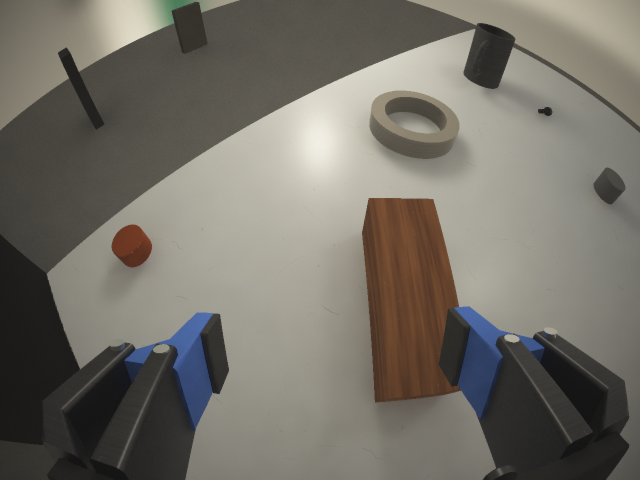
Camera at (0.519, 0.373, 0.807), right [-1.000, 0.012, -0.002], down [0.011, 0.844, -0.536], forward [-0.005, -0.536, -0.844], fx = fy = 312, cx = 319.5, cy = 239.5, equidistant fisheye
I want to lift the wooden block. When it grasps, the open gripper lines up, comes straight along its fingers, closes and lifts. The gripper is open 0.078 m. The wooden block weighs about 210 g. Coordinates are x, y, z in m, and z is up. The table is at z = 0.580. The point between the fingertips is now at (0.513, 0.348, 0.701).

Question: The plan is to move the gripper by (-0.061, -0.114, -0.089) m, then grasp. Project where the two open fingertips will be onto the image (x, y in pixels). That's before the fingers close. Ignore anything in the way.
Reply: (354, 223) and (447, 222)

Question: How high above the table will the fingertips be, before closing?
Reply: 0.031 m

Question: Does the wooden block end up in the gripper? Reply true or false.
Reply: true

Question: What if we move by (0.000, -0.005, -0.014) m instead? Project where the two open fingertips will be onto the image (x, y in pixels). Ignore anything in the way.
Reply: (235, 340) and (429, 336)

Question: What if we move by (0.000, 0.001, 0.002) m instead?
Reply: (222, 345) and (445, 339)

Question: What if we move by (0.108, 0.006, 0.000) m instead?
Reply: (27, 328) and (150, 351)

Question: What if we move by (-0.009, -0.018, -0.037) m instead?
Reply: (267, 325) and (427, 320)

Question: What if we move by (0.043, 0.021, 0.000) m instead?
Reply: (116, 385) and (324, 405)

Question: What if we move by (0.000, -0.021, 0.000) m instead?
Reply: (229, 290) and (433, 286)

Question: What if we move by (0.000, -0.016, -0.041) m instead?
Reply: (251, 331) and (409, 327)

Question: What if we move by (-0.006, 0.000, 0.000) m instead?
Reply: (240, 344) and (457, 336)
